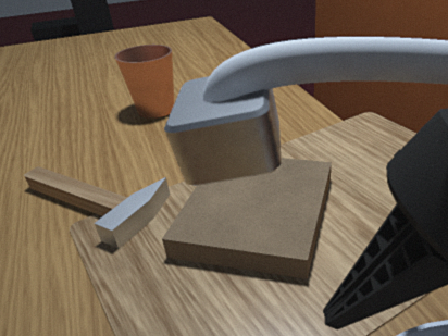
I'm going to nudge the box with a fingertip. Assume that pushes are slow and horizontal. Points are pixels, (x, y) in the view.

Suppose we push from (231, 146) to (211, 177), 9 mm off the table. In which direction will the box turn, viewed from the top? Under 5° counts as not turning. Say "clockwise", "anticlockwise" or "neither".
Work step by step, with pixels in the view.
In the view, it goes mostly down.
The center of mass is at (256, 205).
The push's line passes left of the center of mass.
Pushing down, left of the center of mass, turns it counterclockwise.
Answer: anticlockwise
